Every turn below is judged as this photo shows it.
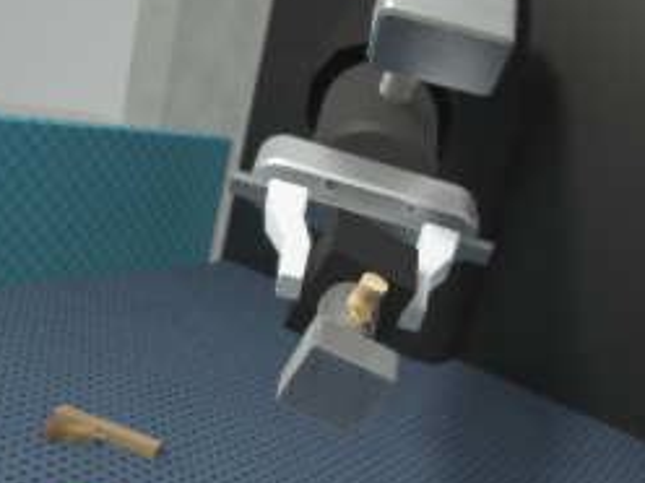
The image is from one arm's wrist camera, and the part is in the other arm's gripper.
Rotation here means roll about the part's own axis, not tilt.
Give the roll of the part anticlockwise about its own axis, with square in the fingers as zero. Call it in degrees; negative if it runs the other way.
-14.5
